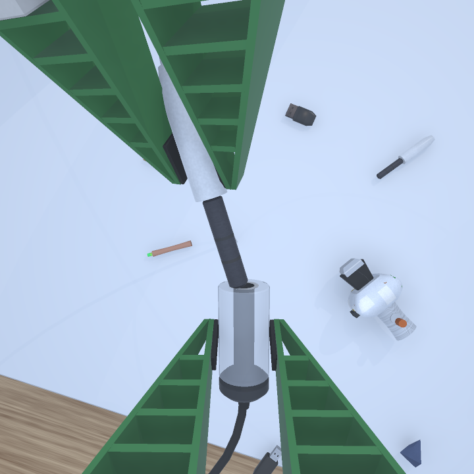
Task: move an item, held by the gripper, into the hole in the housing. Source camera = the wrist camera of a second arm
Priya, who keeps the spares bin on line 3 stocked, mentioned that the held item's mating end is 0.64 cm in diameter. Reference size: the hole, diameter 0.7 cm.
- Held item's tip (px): (239, 285)
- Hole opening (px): (243, 285)
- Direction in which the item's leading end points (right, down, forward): [0.29, 0.93, 0.23]
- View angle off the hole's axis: 74 degrees
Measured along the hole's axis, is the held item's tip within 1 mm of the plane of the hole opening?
Yes
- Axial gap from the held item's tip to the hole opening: 0.001 m
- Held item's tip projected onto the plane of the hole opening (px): (239, 287)
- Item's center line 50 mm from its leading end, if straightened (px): (239, 125)
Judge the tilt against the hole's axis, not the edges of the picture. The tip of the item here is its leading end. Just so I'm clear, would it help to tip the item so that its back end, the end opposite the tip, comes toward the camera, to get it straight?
No
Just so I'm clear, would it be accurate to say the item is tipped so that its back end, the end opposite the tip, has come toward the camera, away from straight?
Yes
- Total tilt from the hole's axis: 17 degrees
